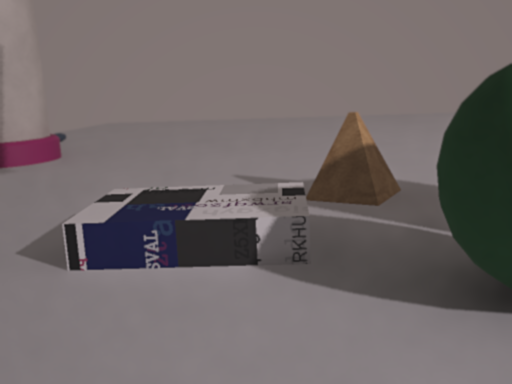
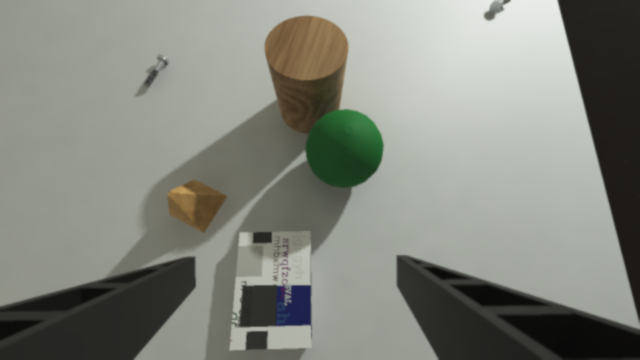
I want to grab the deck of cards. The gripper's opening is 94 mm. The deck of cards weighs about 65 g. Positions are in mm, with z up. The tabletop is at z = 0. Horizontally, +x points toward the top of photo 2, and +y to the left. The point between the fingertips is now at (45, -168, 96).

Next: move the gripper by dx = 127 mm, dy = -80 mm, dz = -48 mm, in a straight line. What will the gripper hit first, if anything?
The ball
